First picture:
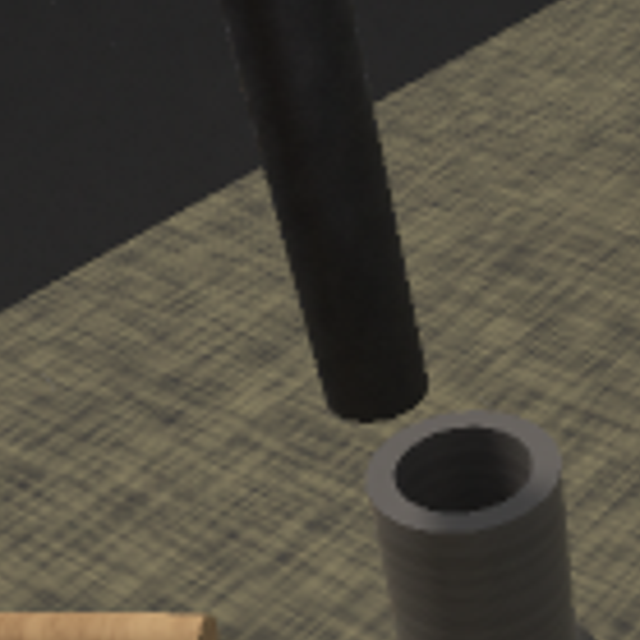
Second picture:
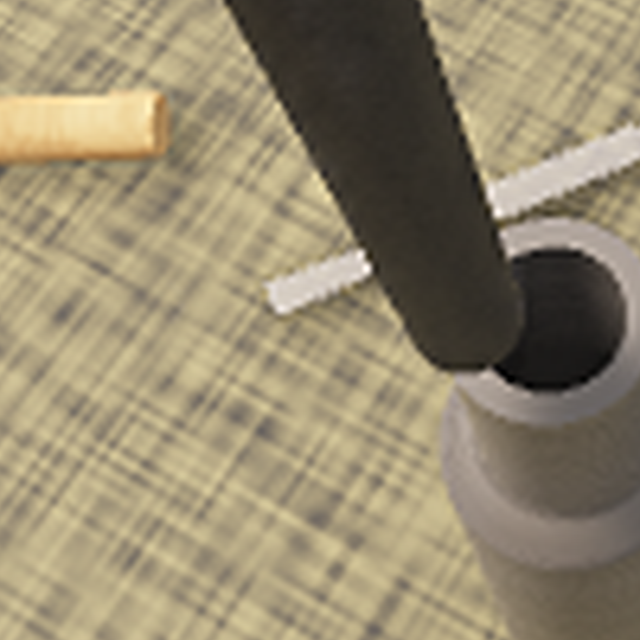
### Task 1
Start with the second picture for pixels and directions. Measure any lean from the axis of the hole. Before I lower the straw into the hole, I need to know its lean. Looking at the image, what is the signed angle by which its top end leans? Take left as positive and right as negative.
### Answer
2°
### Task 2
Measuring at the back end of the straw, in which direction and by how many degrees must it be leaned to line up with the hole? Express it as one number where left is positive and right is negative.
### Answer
-2°
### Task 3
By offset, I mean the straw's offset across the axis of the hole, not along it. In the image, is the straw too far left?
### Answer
Yes
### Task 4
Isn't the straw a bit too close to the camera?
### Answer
Yes
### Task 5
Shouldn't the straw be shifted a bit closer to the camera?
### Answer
No
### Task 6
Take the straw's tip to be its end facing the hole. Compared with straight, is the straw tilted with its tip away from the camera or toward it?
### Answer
It's tilted with its tip away from the camera.
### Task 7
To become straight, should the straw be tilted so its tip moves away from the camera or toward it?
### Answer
It should be tilted so its tip moves toward the camera.
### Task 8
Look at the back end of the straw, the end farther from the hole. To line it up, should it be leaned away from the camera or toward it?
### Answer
Away
